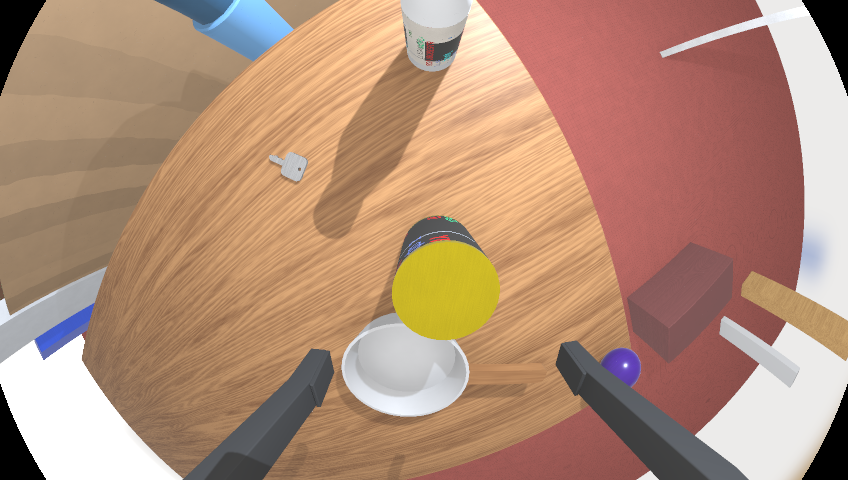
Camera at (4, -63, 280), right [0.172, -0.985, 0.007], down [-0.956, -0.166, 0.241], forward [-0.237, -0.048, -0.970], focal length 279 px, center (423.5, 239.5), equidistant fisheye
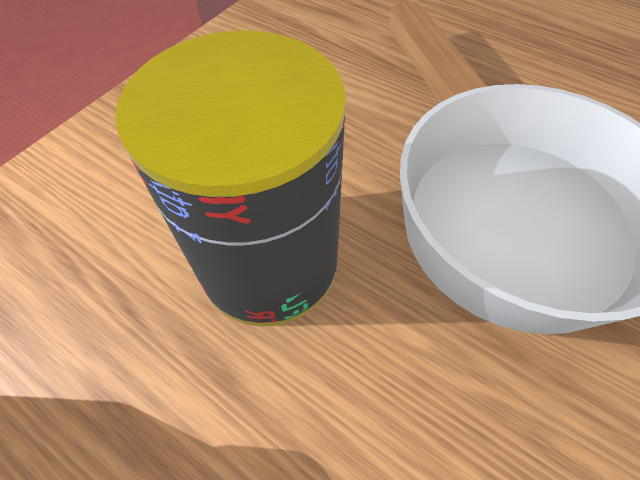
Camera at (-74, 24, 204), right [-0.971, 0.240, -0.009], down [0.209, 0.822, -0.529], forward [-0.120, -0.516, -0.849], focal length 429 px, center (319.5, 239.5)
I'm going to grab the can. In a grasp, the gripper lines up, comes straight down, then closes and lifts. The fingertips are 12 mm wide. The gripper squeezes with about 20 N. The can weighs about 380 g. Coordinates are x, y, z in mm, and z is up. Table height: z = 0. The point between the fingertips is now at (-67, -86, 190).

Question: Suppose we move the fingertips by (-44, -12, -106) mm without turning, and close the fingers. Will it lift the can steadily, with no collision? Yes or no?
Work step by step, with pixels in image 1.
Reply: Open fingertips: (381, 324) and (498, 321)
Their height above the table: 84 mm
Way in: clear.
The fingers overlap it by 26 mm from their tips.
They meet a corner or a slope.
That's too steep for friction to hold.
Answer: No

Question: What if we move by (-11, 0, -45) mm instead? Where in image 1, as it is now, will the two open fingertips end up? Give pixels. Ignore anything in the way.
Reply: (353, 328) and (520, 324)

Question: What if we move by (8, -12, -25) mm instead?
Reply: (370, 322) and (561, 314)

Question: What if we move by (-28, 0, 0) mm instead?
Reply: (332, 403) and (535, 398)
